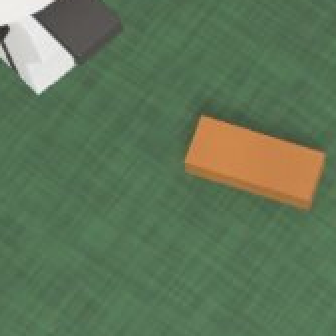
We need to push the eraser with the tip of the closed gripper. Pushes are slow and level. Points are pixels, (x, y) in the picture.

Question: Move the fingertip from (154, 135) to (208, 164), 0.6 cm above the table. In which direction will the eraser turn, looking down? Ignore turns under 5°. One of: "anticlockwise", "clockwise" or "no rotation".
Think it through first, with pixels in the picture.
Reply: In the picture, it goes mostly right.
The center of mass is at (255, 163).
The push's line passes below the center of mass.
Pushing right, below the center of mass, turns it counterclockwise.
Answer: anticlockwise
